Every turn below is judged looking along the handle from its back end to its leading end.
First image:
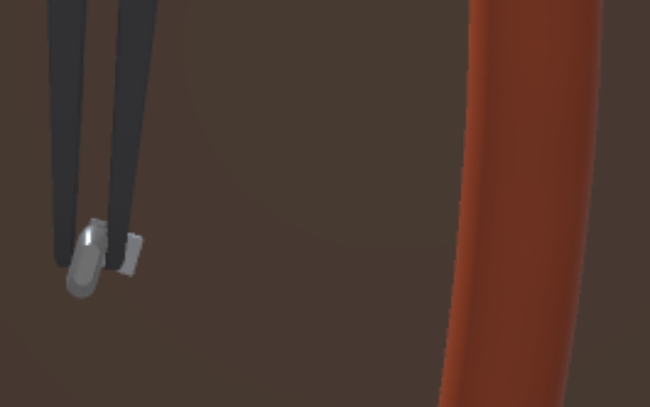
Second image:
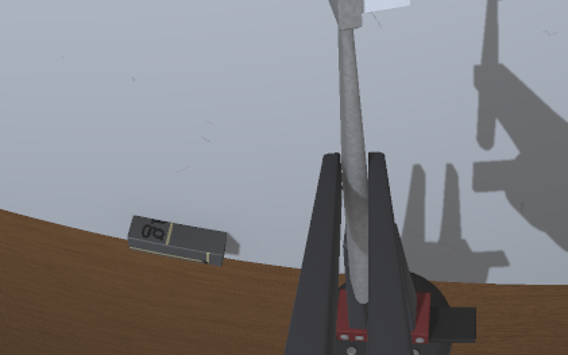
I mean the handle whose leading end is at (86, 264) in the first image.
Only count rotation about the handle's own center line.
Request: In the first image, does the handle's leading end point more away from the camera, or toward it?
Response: toward
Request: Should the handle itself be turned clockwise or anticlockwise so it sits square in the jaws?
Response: clockwise
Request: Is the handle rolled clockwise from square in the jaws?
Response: no
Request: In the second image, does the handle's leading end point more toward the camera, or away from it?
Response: away
